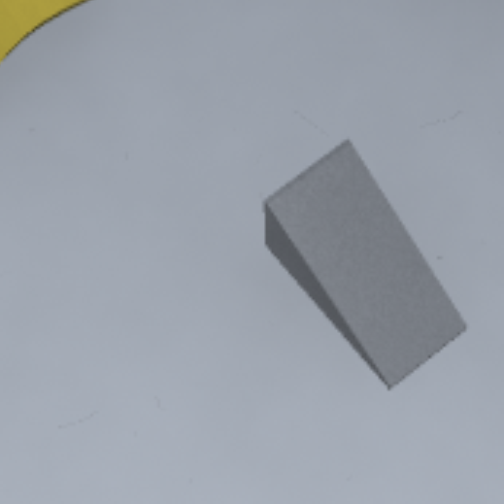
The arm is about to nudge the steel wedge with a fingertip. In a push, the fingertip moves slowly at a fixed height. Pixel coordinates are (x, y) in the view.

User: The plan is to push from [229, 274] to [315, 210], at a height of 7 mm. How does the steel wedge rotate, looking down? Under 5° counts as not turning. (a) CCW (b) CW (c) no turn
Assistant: b
